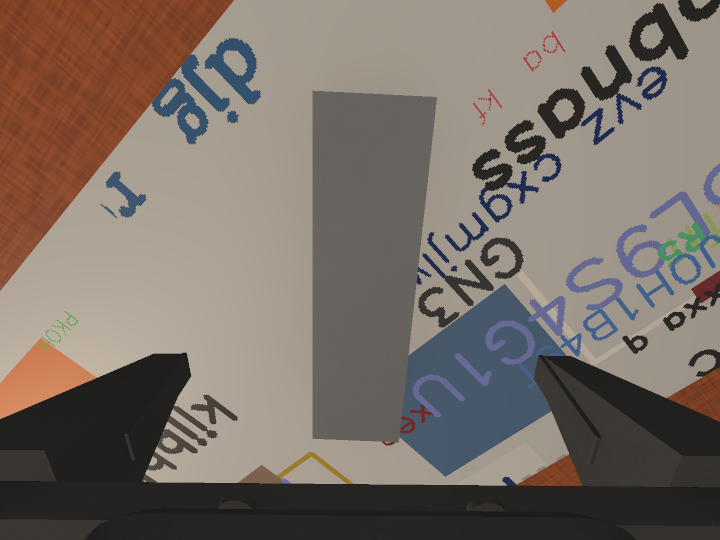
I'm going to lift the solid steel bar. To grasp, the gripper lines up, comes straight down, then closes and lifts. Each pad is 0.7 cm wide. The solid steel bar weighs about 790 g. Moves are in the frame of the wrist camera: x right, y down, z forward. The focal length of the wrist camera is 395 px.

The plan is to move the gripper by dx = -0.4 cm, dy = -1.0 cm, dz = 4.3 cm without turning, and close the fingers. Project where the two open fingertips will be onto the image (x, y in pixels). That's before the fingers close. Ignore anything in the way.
(229, 308) and (473, 309)

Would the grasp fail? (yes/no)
no

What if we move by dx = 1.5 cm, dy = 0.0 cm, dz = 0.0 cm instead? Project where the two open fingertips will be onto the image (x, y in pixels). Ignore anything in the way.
(246, 364) and (592, 366)

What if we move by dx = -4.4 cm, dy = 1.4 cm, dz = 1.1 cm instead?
(55, 401) and (365, 403)

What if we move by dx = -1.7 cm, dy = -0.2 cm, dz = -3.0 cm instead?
(28, 391) and (516, 395)

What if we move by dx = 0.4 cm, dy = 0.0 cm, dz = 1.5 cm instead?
(225, 351) and (526, 354)

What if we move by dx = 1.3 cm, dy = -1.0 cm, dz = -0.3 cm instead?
(237, 326) and (592, 329)

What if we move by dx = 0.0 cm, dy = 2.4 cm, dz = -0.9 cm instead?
(173, 474) and (552, 477)

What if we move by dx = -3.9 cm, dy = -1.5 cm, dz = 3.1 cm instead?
(114, 298) and (380, 300)
